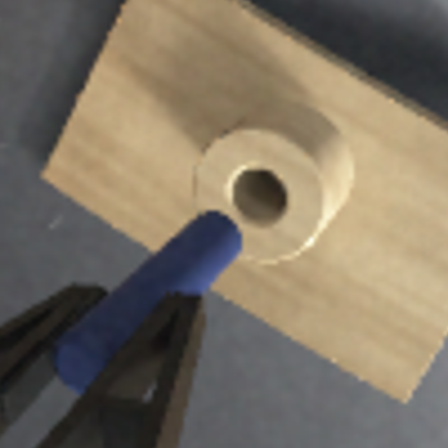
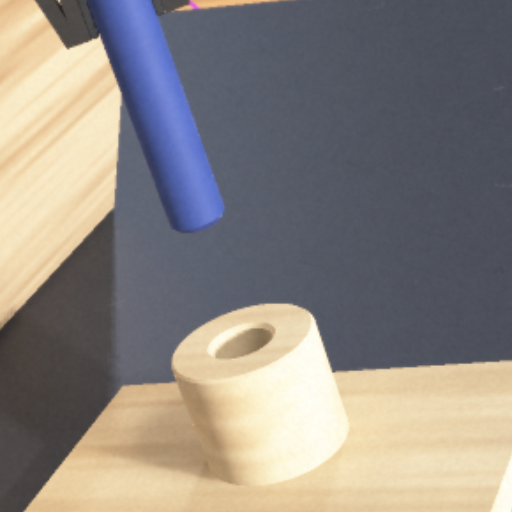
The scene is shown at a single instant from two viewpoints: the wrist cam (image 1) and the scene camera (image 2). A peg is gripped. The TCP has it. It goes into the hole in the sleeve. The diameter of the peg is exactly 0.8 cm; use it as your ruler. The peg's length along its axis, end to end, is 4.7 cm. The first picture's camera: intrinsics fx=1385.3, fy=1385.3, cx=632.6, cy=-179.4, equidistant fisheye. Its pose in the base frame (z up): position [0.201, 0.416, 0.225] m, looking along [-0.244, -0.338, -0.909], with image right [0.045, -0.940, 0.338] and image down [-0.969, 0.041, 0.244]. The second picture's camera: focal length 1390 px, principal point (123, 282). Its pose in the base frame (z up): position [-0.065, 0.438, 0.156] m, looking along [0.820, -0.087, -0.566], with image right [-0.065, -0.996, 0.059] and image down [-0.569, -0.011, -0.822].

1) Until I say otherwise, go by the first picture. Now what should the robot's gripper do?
It's lined up and straight, so guide it straight in.
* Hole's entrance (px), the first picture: (257, 196)
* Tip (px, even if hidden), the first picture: (217, 235)
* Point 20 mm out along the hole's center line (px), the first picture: (215, 236)
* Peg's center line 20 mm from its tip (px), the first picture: (167, 284)
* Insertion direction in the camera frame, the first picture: [0.04, -0.03, 1.00]
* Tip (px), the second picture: (199, 223)
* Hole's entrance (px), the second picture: (241, 340)
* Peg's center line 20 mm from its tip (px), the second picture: (152, 91)
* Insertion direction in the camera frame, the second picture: [0.34, 0.87, 0.37]
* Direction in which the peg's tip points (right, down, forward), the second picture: [0.34, 0.86, 0.37]
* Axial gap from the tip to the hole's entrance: 19 mm
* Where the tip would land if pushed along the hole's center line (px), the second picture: (241, 340)
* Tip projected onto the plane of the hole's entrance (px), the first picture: (257, 196)
